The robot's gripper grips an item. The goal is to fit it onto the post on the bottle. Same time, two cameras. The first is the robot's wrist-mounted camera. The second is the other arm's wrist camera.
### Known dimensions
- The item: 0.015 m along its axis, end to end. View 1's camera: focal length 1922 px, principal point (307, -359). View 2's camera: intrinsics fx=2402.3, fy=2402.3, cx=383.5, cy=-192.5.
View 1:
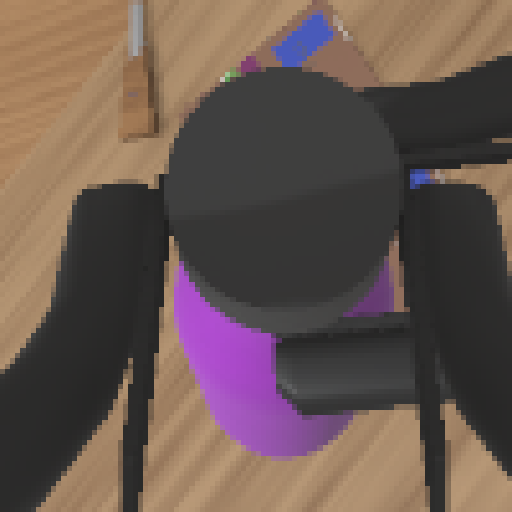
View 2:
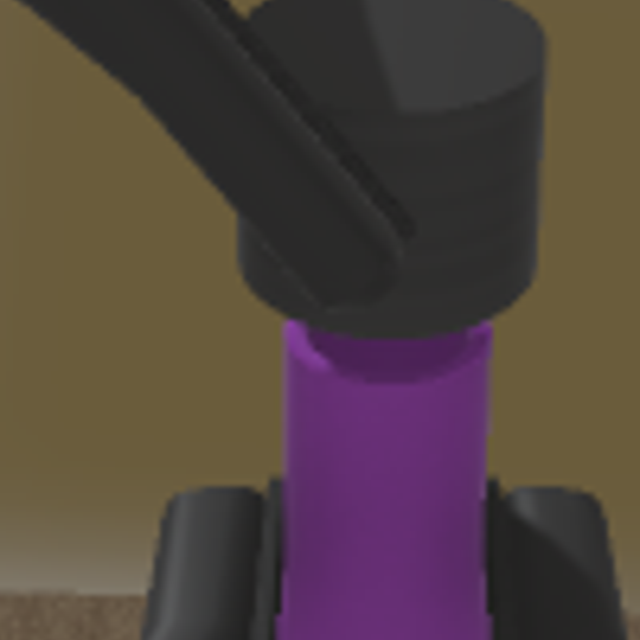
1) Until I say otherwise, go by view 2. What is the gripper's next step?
It's lined up and straight, so slide it straight on.
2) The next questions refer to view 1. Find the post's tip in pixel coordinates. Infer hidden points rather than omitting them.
(283, 226)
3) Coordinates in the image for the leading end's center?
(283, 219)
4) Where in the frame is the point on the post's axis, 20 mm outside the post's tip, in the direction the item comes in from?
(283, 183)
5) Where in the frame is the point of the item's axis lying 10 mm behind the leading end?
(283, 197)
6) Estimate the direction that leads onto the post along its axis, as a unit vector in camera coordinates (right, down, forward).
[-0.01, 0.44, 0.90]
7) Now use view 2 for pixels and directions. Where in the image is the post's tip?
(388, 326)
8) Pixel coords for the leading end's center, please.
(386, 258)
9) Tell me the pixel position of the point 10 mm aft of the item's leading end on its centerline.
(390, 118)
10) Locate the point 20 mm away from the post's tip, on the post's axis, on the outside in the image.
(395, 46)
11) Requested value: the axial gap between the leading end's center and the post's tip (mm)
5
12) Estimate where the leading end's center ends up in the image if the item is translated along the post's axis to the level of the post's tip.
(385, 326)
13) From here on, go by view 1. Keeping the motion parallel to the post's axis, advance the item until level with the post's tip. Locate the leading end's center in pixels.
(283, 228)
